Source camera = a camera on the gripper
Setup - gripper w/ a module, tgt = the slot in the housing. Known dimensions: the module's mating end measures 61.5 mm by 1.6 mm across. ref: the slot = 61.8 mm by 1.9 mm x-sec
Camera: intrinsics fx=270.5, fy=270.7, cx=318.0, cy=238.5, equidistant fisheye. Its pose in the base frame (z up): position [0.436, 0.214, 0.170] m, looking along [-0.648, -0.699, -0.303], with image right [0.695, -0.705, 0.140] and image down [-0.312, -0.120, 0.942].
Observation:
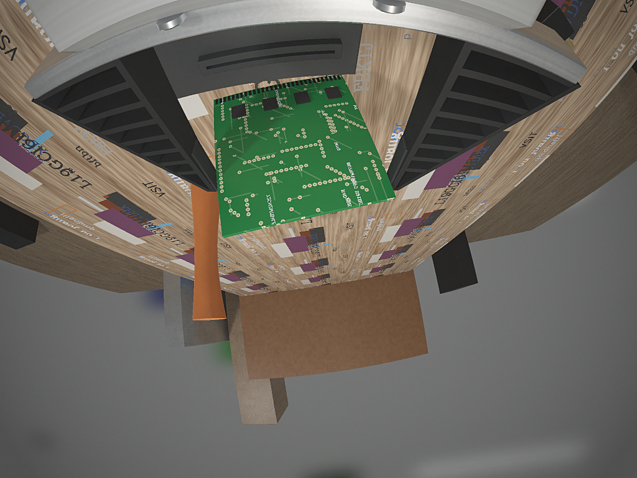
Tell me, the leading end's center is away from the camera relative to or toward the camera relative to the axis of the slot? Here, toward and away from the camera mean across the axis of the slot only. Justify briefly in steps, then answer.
Leading end at [277, 85], slot at [269, 56]
Gap along the axis ≈ 12.0 mm
Pushed straight in, it lands at [276, 70]
Its miss has a component of 14.5 px away from the camera
Scale that way ≈ 1.6 px/mm
Offset = 14.5 / 1.6 = 9.1 mm
Answer: away
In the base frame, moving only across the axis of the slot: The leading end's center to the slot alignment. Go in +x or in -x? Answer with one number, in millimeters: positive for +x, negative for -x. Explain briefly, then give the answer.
Move right ≈ -2.9 mm, along [0.65, -0.76, 0.00]
Move away from the camera ≈ -9.1 mm, along [-0.76, -0.65, 0.00]
x: -2.9 × 0.65 + -9.1 × -0.76 = 5.0 mm
Answer: 5.0
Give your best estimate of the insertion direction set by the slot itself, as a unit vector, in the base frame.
[0.00, 0.00, -1.00]
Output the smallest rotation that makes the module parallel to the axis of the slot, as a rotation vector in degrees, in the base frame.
[-4, -4, 0]
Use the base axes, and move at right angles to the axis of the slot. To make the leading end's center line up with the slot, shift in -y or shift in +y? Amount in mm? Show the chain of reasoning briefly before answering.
Move right ≈ -2.9 mm, along [0.65, -0.76, 0.00]
Move away from the camera ≈ -9.1 mm, along [-0.76, -0.65, 0.00]
y: -2.9 × -0.76 + -9.1 × -0.65 = 8.1 mm
Answer: +y, 8.1 mm
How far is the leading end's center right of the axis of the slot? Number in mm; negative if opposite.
2.9
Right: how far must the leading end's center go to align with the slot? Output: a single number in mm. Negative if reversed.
-2.9
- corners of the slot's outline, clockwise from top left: [207, 66], [333, 50], [333, 53], [208, 69]
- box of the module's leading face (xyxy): [215, 74, 339, 101]
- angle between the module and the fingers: 90°
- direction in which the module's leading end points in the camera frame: [-0.24, -0.93, 0.30]
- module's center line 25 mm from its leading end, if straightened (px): [281, 122]
